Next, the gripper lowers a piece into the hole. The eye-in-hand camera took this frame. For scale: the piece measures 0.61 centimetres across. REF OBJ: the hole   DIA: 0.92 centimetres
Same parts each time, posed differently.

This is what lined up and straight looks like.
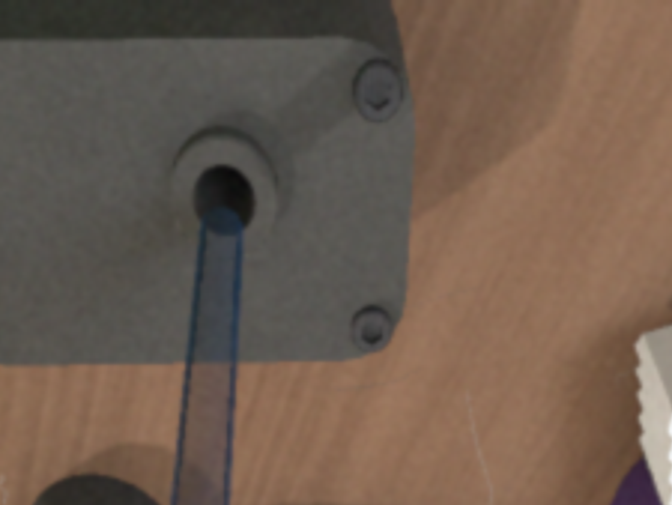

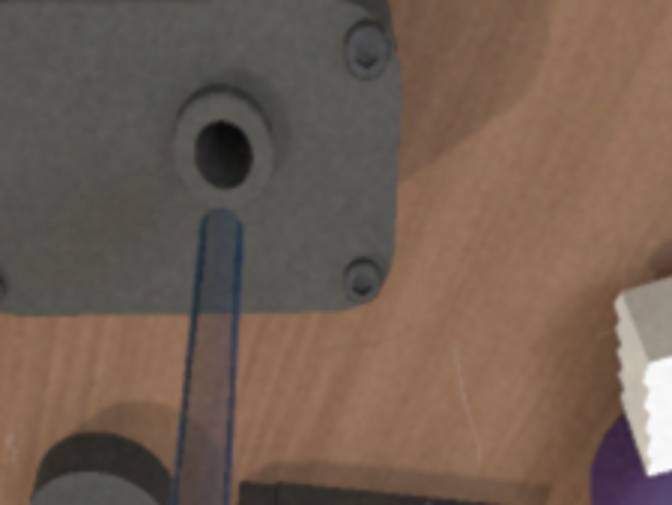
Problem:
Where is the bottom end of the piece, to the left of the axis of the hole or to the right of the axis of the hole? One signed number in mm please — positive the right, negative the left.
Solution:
+0.7

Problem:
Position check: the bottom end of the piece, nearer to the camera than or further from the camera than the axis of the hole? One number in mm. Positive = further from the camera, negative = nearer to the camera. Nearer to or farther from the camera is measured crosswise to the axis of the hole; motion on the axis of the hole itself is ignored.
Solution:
-0.5

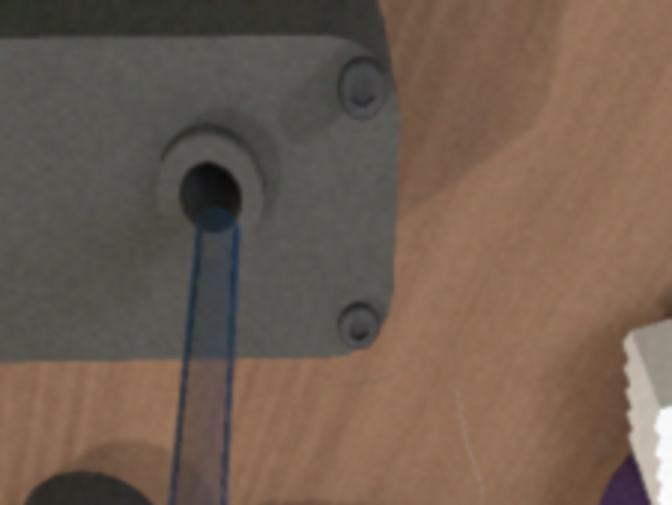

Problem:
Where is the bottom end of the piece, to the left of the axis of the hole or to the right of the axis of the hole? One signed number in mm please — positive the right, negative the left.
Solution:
+1.4

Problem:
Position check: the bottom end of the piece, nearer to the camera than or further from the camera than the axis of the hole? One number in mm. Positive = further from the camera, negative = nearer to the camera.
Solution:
-0.4
